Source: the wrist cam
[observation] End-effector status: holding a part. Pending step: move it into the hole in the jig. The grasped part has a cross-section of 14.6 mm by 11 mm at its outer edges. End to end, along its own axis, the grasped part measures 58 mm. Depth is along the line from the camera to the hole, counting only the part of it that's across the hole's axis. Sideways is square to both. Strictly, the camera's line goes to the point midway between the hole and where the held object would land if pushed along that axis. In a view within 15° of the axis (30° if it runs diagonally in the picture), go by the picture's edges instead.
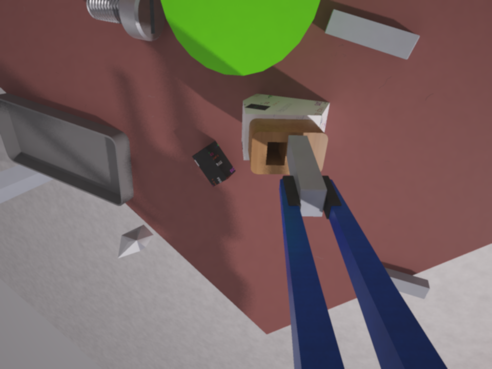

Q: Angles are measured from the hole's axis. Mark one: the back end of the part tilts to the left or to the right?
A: left
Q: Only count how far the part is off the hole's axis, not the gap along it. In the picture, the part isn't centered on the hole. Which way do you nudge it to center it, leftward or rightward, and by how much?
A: Leftward, 13.1 mm
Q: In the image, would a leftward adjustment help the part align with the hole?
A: Yes
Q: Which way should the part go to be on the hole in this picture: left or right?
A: left
